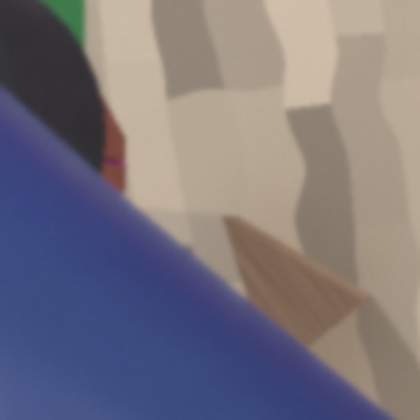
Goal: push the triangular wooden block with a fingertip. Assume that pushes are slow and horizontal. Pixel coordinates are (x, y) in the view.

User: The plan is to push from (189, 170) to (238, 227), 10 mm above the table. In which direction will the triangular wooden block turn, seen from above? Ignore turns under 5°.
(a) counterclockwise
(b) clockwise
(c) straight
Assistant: c
